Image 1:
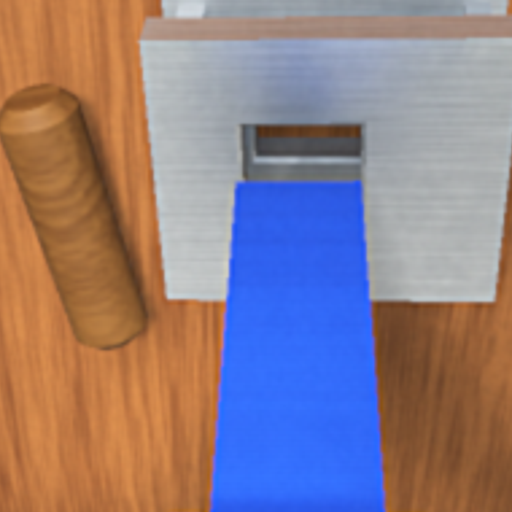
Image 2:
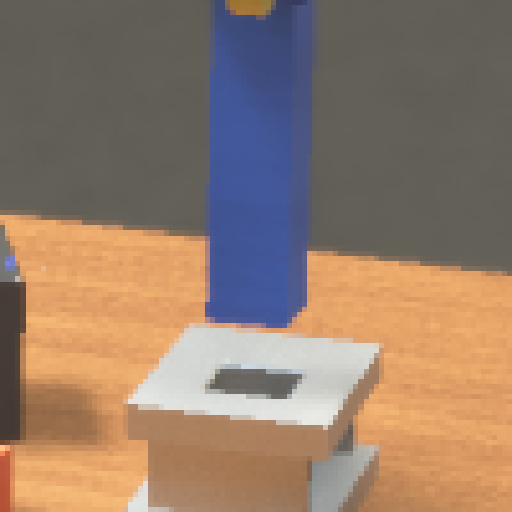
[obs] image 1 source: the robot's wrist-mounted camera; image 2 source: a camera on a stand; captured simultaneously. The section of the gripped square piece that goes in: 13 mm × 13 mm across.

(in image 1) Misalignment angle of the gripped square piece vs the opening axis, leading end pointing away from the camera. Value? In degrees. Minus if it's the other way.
1

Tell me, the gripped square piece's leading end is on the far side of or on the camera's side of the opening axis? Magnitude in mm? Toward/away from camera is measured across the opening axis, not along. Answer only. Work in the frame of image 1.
0.0 mm

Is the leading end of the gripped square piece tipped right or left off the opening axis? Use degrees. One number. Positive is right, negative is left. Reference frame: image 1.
-2

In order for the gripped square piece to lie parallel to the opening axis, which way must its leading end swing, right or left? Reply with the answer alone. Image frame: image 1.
Right

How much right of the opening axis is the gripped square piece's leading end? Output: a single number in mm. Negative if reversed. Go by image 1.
0.1

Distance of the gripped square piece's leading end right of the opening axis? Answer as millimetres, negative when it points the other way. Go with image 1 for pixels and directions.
0.1
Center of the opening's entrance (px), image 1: (301, 182)
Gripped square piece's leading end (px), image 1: (298, 236)
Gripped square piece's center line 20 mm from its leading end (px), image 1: (298, 347)
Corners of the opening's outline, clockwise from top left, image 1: (240, 127), (362, 127), (359, 234), (245, 234)
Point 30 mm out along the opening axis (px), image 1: (290, 341)
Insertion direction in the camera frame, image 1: [0.06, -0.71, 0.70]
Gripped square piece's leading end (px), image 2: (256, 313)
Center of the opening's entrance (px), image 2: (254, 380)
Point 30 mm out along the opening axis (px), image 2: (259, 200)
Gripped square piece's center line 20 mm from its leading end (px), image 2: (259, 190)
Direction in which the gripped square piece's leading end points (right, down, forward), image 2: [-0.04, 0.95, 0.31]
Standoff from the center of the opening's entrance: 11.3 mm
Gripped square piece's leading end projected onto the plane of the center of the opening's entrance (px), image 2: (254, 380)
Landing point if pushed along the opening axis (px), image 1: (302, 183)

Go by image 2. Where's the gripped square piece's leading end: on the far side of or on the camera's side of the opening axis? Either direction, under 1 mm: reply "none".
none

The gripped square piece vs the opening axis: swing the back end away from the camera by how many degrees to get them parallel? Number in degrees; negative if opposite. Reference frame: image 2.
-2

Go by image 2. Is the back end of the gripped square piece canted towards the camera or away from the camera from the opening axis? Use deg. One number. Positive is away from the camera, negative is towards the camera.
2
